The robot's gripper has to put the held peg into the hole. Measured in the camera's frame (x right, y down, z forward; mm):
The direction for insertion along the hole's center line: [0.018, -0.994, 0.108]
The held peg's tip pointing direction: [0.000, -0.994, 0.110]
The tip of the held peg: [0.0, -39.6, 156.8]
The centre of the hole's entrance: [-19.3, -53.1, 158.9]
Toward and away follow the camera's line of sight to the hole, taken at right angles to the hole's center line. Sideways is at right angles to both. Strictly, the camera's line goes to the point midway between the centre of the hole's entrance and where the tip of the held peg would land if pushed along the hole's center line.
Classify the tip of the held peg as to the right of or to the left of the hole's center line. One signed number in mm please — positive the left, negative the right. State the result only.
-19.4
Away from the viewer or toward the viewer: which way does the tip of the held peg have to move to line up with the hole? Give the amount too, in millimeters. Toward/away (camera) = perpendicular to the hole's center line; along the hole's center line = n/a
2.1 mm away
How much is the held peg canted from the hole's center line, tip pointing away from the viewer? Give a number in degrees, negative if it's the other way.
0
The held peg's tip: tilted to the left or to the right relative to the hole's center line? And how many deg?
1° left
